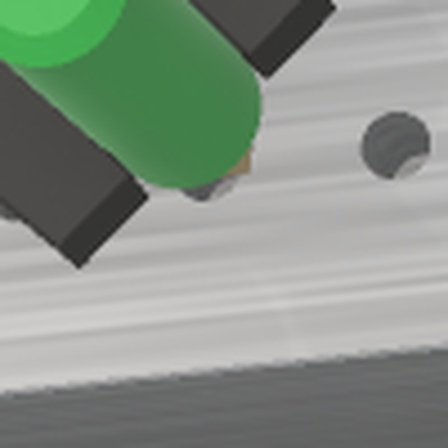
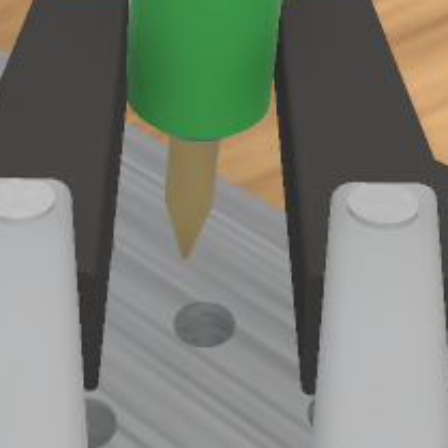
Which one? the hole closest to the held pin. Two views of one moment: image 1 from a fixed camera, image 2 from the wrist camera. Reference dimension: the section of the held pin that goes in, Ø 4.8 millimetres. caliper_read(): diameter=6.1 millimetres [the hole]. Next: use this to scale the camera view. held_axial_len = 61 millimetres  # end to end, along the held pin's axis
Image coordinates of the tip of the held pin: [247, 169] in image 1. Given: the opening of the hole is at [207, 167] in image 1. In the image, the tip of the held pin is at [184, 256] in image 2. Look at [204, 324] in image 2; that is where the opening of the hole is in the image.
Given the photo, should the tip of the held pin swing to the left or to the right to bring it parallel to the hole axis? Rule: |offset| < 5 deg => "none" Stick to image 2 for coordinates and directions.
none
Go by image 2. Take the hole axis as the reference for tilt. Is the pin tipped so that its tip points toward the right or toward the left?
Its tip points toward the left.
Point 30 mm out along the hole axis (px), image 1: [122, 60]
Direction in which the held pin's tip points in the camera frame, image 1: [0.34, 0.22, 0.91]
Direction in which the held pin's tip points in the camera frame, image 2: [-0.05, 0.87, 0.49]
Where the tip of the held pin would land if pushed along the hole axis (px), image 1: [259, 184]
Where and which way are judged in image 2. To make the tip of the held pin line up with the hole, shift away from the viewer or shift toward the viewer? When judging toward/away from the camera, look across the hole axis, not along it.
Toward
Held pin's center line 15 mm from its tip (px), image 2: [194, 134]
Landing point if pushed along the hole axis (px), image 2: [184, 290]
